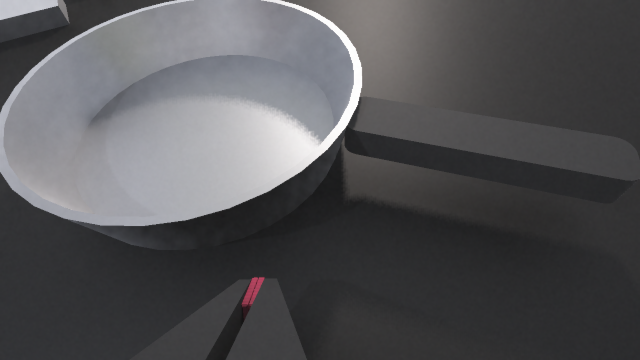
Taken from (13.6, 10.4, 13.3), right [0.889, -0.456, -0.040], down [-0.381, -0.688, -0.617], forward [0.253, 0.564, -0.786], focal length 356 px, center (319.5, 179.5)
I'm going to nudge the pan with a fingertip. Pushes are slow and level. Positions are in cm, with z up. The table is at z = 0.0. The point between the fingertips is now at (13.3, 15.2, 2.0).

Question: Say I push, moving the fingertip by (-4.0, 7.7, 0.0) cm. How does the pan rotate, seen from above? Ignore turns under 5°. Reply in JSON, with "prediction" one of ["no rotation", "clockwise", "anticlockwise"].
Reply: {"prediction": "clockwise"}

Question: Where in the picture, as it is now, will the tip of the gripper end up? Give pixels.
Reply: (105, 179)
